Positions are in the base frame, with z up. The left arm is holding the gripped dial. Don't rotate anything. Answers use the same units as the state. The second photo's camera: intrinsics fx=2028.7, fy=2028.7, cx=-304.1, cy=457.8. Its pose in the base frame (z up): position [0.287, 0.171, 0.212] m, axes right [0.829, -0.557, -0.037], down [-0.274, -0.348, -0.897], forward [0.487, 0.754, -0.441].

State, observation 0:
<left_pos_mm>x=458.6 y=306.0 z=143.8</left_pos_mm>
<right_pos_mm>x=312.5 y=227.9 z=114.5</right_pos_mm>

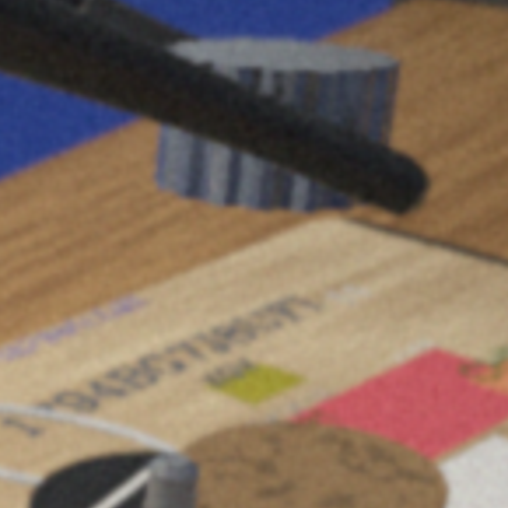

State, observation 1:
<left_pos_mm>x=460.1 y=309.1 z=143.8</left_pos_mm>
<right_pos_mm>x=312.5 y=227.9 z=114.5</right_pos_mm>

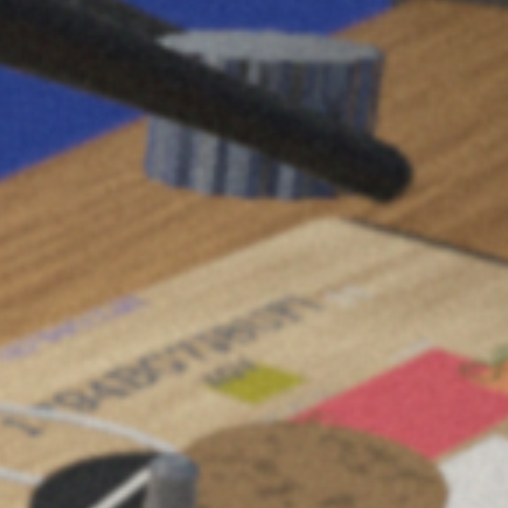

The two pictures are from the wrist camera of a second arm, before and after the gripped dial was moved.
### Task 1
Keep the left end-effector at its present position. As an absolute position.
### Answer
x=460.1 y=309.1 z=143.8

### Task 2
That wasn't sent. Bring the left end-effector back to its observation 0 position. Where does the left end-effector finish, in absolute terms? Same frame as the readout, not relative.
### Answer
x=458.6 y=306.0 z=143.8
